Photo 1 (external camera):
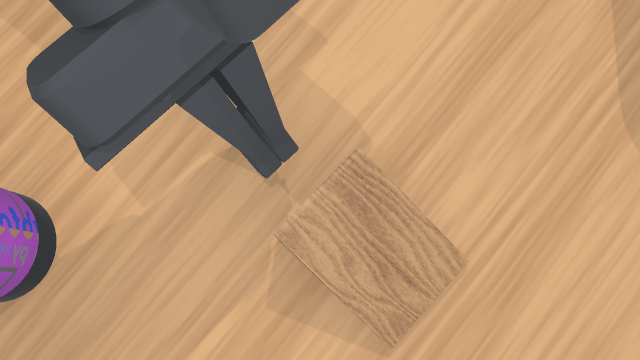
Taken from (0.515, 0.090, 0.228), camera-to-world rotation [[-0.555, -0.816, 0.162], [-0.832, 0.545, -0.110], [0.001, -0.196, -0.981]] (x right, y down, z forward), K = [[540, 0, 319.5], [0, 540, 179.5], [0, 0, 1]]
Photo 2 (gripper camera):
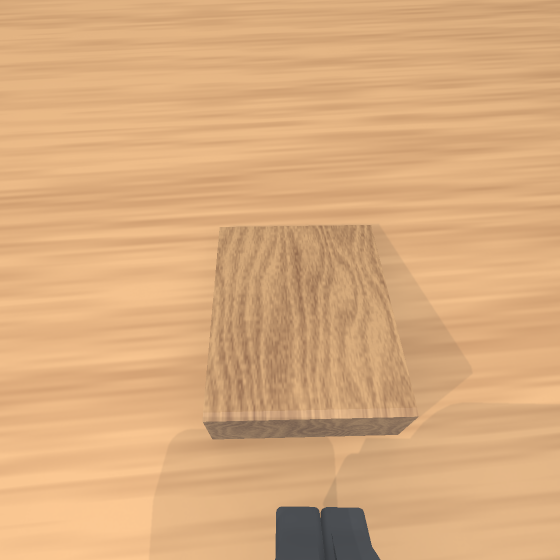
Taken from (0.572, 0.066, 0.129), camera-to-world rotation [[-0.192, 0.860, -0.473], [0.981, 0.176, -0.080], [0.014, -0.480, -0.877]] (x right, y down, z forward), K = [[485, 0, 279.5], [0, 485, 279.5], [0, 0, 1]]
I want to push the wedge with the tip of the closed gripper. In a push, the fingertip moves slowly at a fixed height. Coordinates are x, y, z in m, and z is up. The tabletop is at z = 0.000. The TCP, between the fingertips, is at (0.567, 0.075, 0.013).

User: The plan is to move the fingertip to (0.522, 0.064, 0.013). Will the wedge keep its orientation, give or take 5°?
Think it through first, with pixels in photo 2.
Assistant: The push goes from (319, 524) to (304, 326).
In photo 2, it goes mostly up.
The center of mass is at (302, 339). Projected to the push's height, it's at (303, 330).
The push's line passes through the center of mass.
Pushing up, through the center of mass, slides it with almost no turn.
Answer: Yes

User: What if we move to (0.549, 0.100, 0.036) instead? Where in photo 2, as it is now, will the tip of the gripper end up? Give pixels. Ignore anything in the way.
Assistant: (476, 448)
